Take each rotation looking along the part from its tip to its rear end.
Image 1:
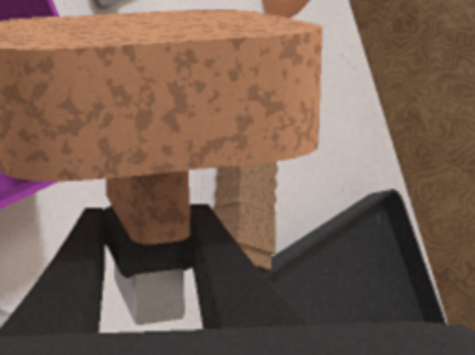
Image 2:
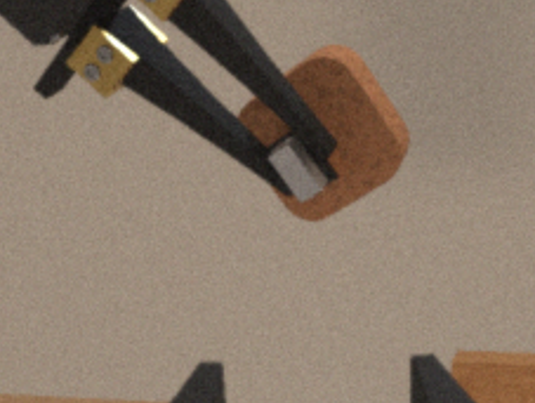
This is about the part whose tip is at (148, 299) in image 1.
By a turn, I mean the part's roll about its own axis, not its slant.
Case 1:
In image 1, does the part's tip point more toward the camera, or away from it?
Away
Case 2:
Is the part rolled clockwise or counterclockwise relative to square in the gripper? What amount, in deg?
12 deg clockwise
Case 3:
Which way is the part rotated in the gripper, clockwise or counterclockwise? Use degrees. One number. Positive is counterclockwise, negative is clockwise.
-12
